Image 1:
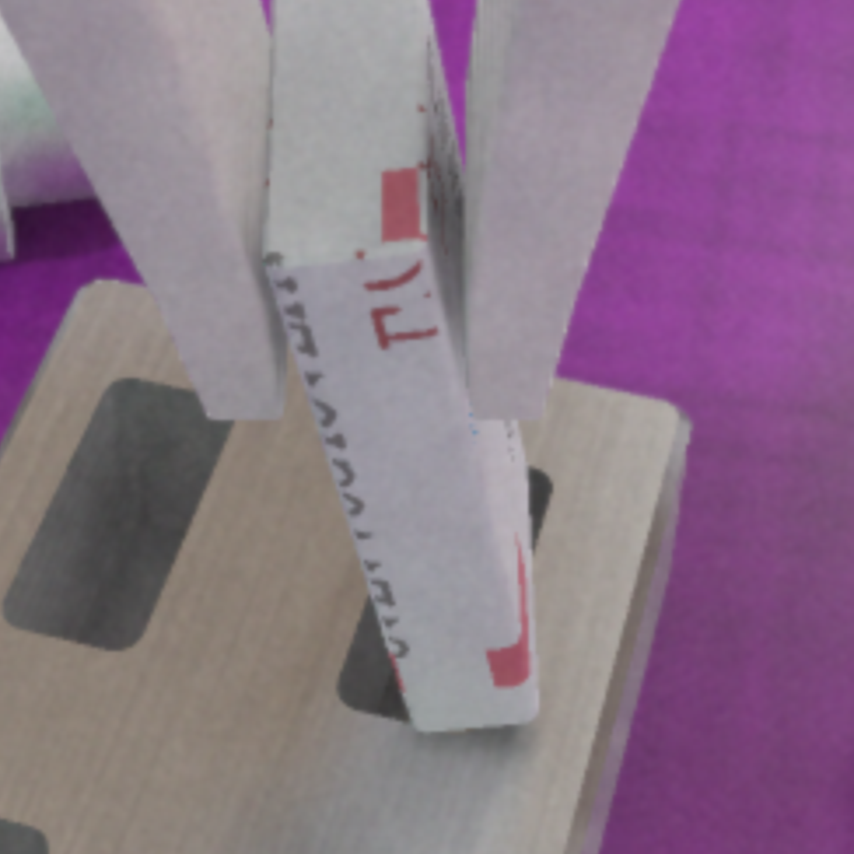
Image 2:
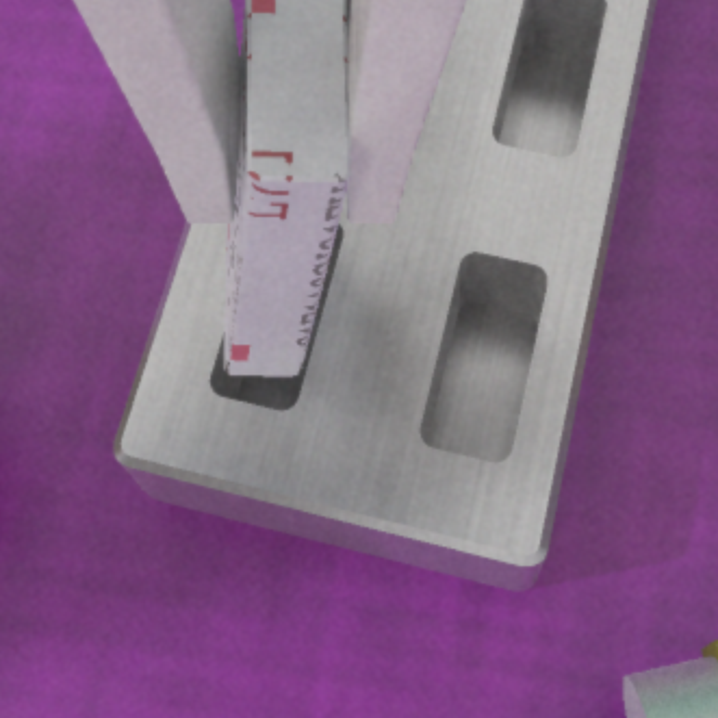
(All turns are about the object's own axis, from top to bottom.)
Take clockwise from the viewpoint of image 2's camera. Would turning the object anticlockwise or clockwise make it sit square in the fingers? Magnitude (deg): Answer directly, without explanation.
2° clockwise

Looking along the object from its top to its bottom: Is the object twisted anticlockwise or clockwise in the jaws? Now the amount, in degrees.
2° anticlockwise
